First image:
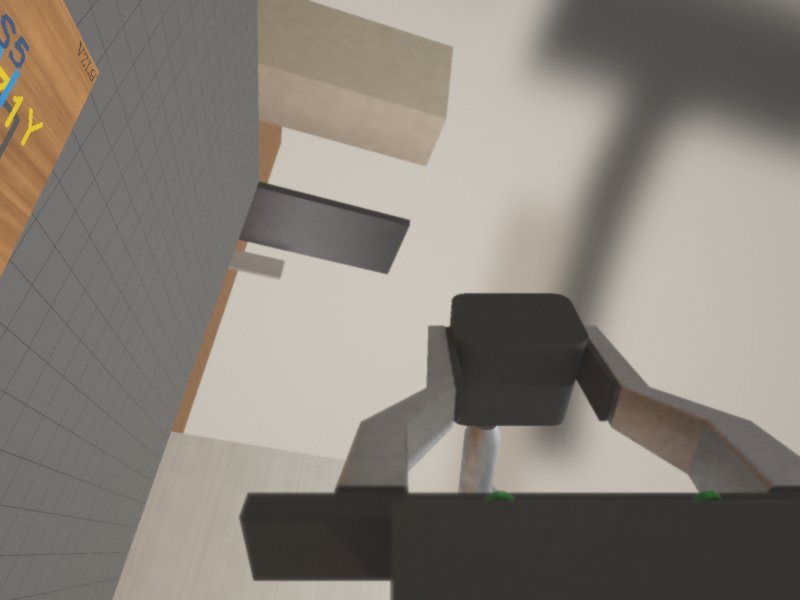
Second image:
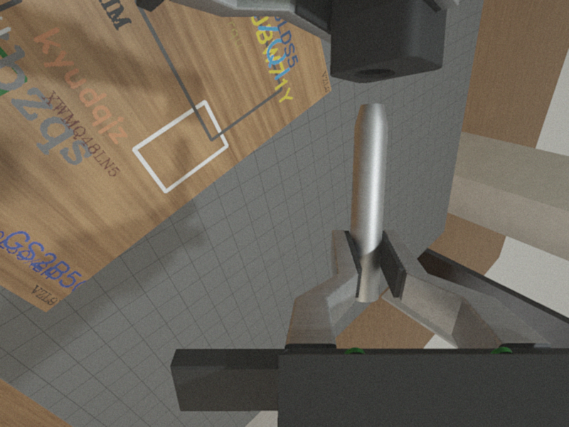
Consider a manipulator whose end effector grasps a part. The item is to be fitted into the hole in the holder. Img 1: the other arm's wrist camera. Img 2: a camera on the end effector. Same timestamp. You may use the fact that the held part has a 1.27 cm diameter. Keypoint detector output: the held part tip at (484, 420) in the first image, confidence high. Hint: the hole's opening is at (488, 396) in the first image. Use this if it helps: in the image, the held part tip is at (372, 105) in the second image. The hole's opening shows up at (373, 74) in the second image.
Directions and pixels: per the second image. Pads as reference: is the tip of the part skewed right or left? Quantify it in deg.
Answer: right, 1 deg
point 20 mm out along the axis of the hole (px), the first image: (482, 437)
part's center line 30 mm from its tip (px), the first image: (477, 474)
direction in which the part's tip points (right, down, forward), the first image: [0.00, -0.83, -0.56]
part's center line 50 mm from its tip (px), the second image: (365, 232)
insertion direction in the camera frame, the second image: [0.00, -0.99, -0.17]
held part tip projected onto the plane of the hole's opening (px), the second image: (373, 74)
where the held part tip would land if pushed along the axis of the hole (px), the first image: (488, 396)
